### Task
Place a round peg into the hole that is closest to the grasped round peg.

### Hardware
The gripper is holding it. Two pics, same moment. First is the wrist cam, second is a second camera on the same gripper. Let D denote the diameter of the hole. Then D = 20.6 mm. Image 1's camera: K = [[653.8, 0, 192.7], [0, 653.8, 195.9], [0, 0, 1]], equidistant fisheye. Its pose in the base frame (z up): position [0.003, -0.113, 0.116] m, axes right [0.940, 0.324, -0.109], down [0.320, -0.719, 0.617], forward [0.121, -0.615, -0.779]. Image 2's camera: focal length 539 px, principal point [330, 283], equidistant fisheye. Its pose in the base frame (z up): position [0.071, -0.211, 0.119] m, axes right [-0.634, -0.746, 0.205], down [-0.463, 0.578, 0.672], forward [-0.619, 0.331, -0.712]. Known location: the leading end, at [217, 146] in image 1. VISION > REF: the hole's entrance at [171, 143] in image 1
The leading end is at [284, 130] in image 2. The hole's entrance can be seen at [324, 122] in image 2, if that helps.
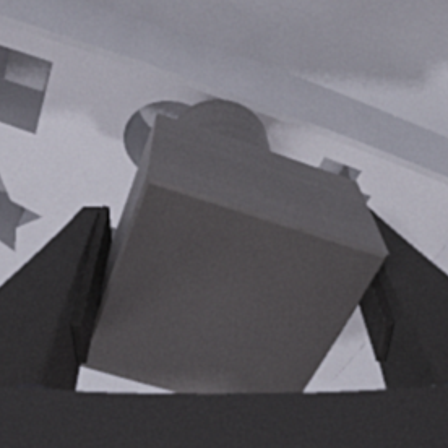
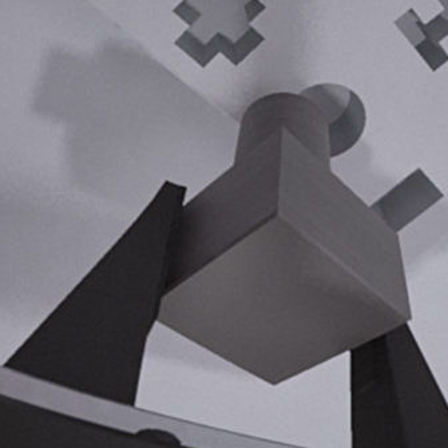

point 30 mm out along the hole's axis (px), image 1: [147, 239]
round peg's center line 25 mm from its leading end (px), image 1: [220, 209]
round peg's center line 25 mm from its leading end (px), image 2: [280, 201]
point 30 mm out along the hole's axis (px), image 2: [355, 188]
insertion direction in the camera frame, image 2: [-0.20, -0.67, 0.71]
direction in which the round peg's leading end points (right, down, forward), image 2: [-0.03, -0.75, 0.66]
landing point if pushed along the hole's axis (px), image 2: [280, 119]
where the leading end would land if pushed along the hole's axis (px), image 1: [219, 130]
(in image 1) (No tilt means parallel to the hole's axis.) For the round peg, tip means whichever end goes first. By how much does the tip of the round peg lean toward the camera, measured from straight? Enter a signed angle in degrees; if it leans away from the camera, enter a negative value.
-11°
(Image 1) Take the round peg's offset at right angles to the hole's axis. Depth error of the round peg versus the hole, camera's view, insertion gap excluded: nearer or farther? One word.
nearer
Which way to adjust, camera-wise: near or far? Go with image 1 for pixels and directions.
Far.
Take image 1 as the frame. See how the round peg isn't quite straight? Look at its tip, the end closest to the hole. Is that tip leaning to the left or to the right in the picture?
Left
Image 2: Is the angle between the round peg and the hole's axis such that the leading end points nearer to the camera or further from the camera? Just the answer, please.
nearer
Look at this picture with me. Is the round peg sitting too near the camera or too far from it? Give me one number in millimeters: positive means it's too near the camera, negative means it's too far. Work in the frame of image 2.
+4.9 mm
